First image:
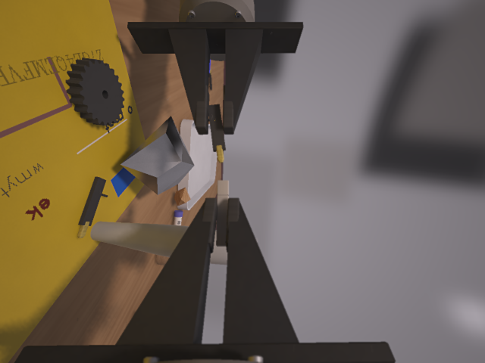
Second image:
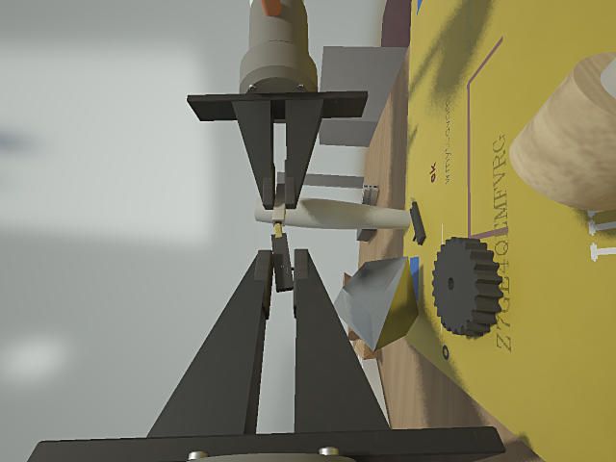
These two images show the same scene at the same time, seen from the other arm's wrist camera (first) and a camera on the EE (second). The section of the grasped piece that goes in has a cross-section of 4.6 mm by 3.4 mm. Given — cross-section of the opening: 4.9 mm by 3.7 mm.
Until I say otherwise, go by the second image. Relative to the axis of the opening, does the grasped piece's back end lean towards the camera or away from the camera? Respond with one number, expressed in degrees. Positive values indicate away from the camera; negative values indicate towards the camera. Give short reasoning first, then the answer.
Tip at [277, 224]
30 mm back along its center line: [282, 263]
If it were straight, that would be at [273, 262]
The difference has a component of 1.3 px away from the camera
At about 1.22 px/mm, that's 1.3 / 1.22 = 1.1 mm
Its back end leans asin(1.1 / 30) = 2° that way, so its tip points towards the camera
So: 2
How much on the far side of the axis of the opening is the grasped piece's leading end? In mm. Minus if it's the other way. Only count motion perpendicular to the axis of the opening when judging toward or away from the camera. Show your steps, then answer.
The second image: tip at [277, 224], opening at [278, 223]
The first image: tip at [221, 162], opening at [223, 181]
Let g be the gap along the axis, d the offset away from the second image's camera, and s the offset to the right in the second image
s ≈ -0.6 mm
In the second image it looks 0.8 mm out along the axis: 0.66 g + 0.75 d = 0.8
In the first image it looks 13.0 mm out along the axis: 0.98 g - 0.21 d - 0.06 s = 13.0
Solving: g = 11.3 mm, d = -8.9 mm
So: -8.9
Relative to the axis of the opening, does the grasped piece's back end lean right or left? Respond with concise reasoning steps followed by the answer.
Tip at [277, 224]
30 mm back along its center line: [282, 263]
If it were straight, that would be at [273, 262]
The difference has a component of 8.4 px right
At about 1.89 px/mm, that's 8.4 / 1.89 = 4.4 mm
Its back end leans asin(4.4 / 30) = 8° that way, so its tip points left
So: Right
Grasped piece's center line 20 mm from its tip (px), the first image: [217, 136]
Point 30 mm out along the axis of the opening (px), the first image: [223, 142]
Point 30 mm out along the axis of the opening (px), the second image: [275, 257]
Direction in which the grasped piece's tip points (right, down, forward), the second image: [-0.16, -0.71, 0.68]
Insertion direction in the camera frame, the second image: [-0.02, -0.68, 0.73]
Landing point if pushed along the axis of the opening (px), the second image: [278, 212]
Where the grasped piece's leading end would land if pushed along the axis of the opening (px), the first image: [220, 178]
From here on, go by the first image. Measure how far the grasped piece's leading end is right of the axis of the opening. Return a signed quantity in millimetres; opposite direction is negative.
-1.7
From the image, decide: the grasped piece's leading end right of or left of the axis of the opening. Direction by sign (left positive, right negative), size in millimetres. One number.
1.7
